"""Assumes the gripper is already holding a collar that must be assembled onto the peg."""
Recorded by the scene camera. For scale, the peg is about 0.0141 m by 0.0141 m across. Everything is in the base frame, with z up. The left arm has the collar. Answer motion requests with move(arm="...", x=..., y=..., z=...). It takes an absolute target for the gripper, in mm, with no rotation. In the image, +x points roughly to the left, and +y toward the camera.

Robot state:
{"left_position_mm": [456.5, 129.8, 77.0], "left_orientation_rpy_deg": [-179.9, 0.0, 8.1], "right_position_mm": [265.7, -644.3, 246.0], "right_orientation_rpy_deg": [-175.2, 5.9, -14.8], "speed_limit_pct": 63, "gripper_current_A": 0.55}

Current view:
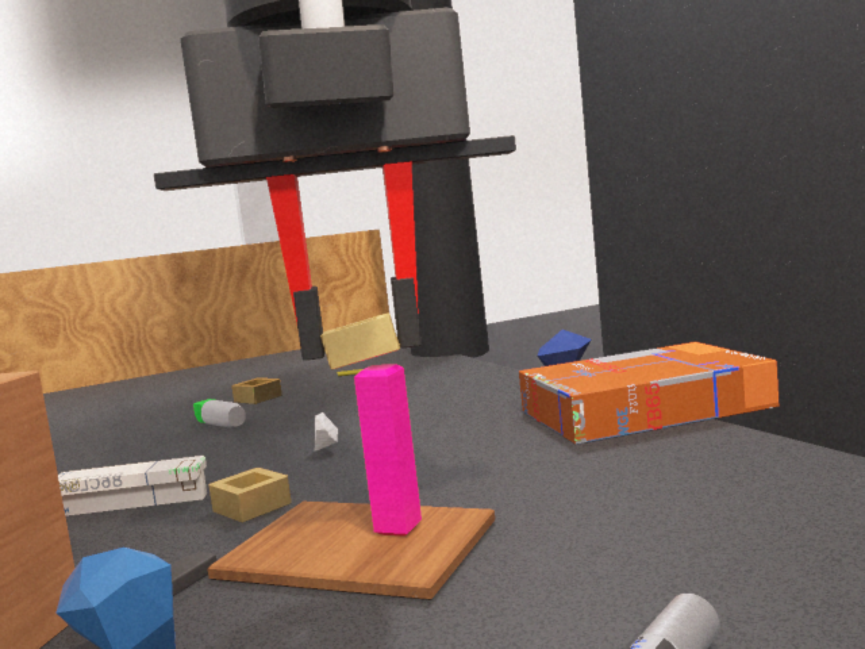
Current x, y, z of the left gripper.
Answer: [456.5, 129.8, 77.0]
